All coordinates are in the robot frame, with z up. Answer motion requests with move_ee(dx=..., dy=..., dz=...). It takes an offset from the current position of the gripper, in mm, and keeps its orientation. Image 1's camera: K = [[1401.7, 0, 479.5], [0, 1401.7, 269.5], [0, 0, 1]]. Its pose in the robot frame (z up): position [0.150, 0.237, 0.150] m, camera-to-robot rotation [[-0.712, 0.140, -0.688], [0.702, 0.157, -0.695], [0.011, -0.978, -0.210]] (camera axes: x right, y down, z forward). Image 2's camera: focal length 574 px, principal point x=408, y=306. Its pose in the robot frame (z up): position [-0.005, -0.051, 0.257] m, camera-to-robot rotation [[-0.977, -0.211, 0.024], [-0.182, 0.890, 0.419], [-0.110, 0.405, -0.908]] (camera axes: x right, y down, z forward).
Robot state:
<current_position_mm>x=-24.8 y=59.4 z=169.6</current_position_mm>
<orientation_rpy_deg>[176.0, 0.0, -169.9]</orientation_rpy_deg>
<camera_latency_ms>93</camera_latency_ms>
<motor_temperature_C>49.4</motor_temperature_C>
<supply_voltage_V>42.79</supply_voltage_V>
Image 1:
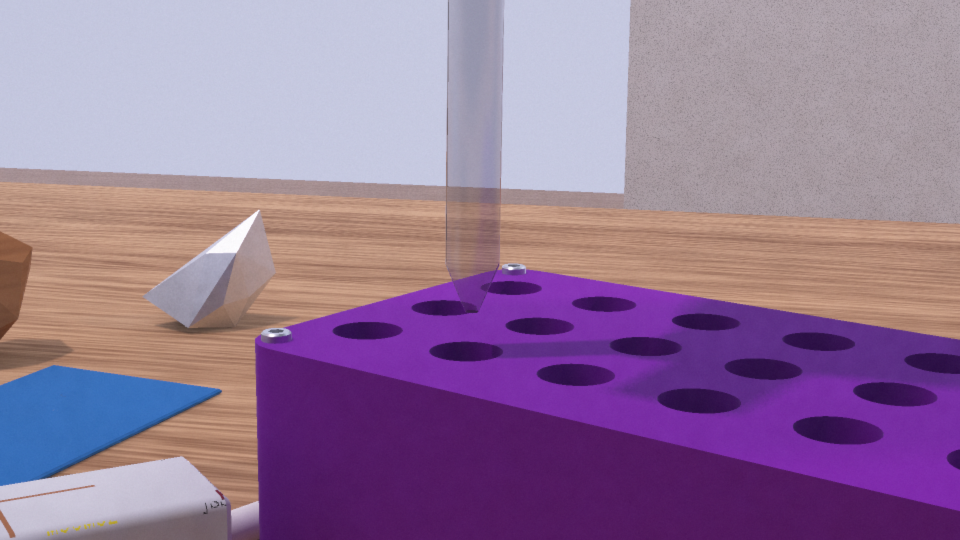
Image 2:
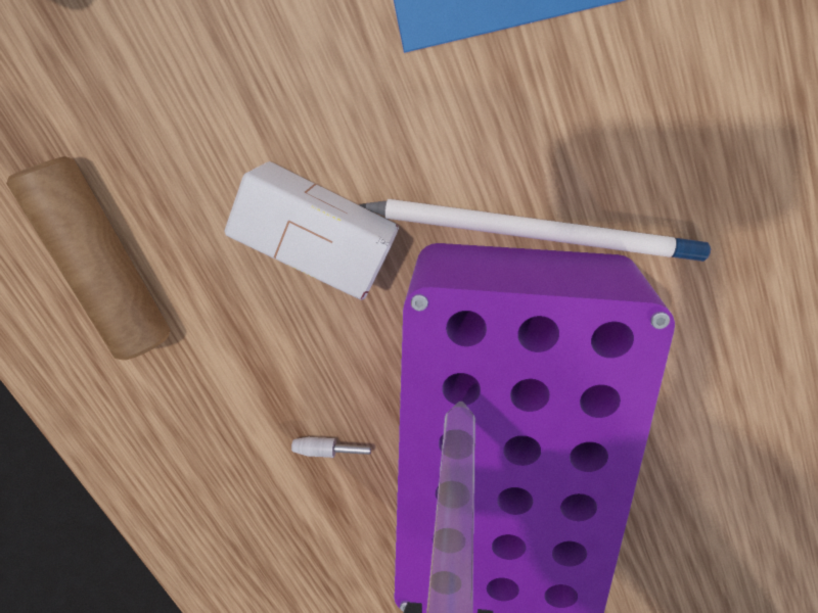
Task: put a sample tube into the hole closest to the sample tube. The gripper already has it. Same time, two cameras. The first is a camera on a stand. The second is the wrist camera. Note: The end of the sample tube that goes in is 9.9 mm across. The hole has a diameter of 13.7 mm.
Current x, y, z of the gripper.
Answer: x=-24.8 y=59.4 z=169.6
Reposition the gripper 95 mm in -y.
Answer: move_ee(dx=0.0, dy=-95.0, dz=0.0)
